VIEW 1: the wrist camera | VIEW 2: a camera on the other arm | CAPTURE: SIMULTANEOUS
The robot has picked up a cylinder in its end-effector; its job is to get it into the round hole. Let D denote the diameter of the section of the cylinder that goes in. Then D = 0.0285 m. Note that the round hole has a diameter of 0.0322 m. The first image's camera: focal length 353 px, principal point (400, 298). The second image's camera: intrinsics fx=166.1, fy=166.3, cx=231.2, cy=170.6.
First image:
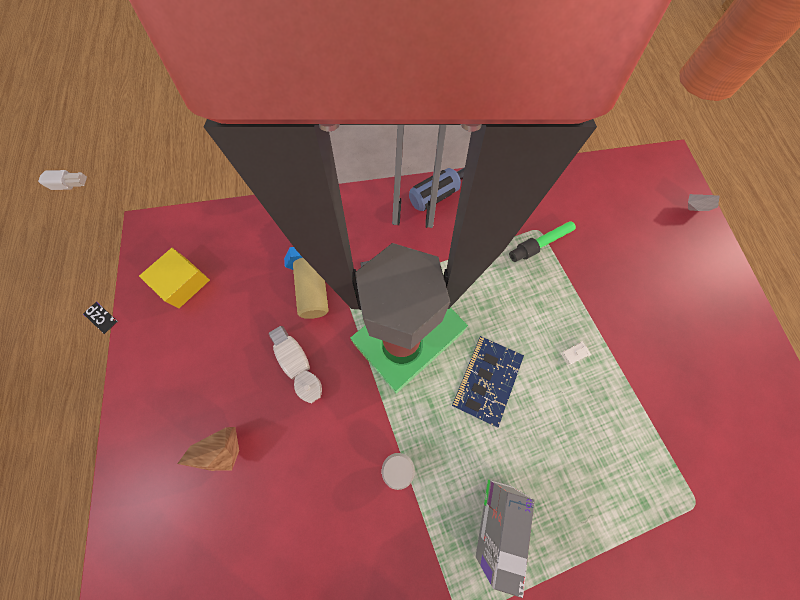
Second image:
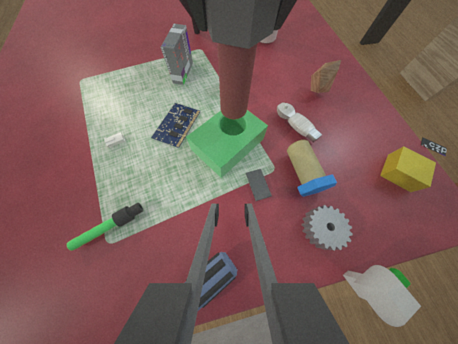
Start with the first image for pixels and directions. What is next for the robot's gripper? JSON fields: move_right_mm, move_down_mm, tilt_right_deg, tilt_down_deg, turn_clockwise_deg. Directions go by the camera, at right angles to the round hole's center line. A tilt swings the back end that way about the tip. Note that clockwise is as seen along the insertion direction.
{"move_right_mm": 0.0, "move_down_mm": -0.6, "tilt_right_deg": 0, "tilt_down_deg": 0, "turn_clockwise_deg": 0}
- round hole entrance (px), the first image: (401, 343)
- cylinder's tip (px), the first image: (401, 337)
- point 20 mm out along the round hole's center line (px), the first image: (401, 338)
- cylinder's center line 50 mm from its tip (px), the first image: (401, 319)
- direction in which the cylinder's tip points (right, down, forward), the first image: [0.00, 0.33, 0.94]
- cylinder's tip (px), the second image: (233, 108)
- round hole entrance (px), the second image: (233, 123)
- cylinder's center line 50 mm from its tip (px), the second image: (236, 61)
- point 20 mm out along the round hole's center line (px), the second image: (233, 111)
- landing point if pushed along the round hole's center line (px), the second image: (233, 123)
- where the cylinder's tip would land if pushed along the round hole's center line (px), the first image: (401, 344)
